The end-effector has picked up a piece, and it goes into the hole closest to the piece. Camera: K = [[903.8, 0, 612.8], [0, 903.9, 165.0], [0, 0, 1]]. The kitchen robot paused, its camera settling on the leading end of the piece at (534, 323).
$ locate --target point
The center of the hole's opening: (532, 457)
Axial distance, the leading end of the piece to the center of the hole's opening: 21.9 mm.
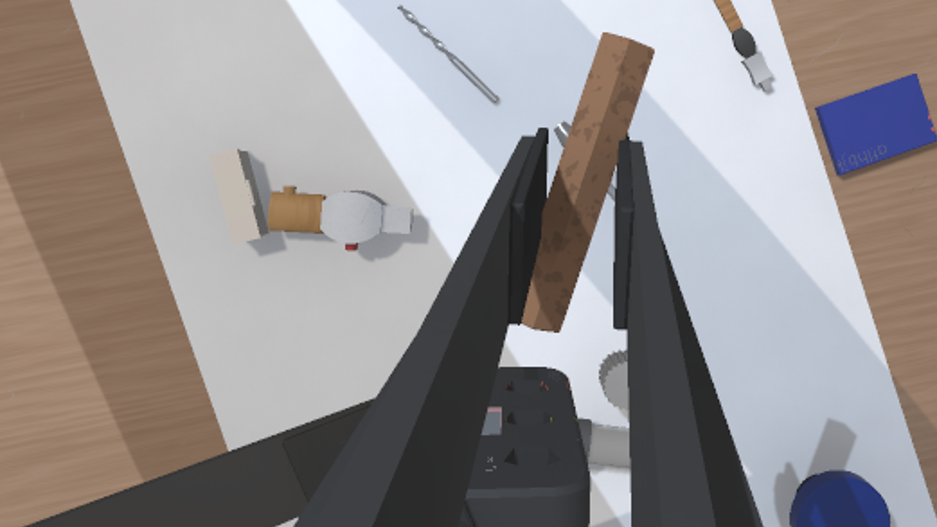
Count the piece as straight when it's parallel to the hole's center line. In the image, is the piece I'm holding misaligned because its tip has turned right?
No

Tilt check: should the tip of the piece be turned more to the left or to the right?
right

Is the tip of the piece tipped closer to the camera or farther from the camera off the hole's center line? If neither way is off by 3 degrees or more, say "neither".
neither

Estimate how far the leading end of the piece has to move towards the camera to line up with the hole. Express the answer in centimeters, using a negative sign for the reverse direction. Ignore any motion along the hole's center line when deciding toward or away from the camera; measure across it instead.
0.32

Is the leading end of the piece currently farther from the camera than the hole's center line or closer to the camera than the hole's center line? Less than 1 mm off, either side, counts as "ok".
farther

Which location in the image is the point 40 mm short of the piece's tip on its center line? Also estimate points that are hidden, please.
(610, 96)

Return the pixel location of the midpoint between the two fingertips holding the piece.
(581, 175)

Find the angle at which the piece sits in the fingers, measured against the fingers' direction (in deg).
101 degrees

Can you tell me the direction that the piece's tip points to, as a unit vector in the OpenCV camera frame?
[-0.32, 0.95, 0.05]

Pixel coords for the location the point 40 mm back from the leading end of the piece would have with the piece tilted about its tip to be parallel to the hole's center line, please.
(539, 83)

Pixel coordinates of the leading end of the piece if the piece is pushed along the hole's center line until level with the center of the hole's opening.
(531, 449)
